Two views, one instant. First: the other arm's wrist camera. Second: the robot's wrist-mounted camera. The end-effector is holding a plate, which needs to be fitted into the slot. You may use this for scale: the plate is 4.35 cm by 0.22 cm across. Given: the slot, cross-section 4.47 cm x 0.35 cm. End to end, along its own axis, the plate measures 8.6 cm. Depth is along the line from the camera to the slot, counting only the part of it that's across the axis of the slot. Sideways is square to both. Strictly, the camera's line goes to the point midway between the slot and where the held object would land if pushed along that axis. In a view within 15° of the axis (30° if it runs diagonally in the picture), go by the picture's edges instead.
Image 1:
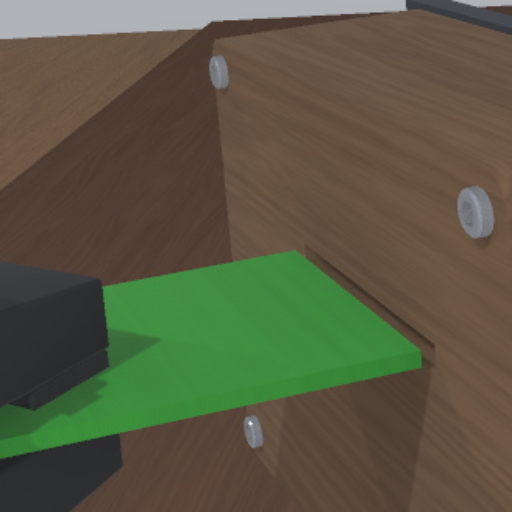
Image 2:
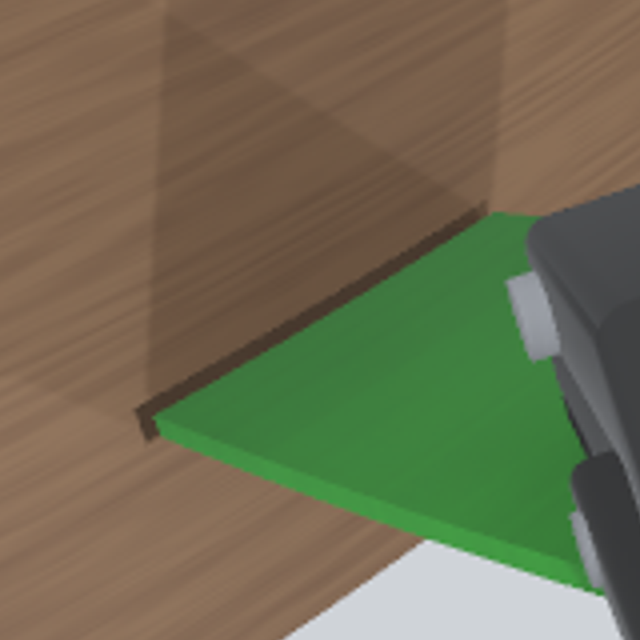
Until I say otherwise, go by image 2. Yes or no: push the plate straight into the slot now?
Yes. It's lined up and straight, so guide it straight in.
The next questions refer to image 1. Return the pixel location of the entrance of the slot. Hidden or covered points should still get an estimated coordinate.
[362, 301]
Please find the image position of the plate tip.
[353, 302]
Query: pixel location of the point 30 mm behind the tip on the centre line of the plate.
[143, 344]
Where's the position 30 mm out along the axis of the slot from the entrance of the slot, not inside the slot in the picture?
[153, 343]
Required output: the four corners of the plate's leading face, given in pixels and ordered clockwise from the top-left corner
[296, 249], [422, 350], [423, 367], [297, 263]
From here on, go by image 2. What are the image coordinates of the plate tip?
[340, 318]
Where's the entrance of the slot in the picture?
[331, 316]
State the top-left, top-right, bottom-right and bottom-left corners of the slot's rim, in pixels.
[136, 408], [486, 202], [494, 231], [148, 442]
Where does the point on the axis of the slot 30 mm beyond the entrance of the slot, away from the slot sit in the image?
[564, 363]
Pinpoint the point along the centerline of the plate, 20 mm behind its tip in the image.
[489, 350]
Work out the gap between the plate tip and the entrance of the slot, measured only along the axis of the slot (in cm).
0.13 cm
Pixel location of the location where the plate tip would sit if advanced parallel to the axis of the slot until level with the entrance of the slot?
[331, 316]
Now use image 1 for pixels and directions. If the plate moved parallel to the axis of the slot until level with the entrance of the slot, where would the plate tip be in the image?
[362, 300]
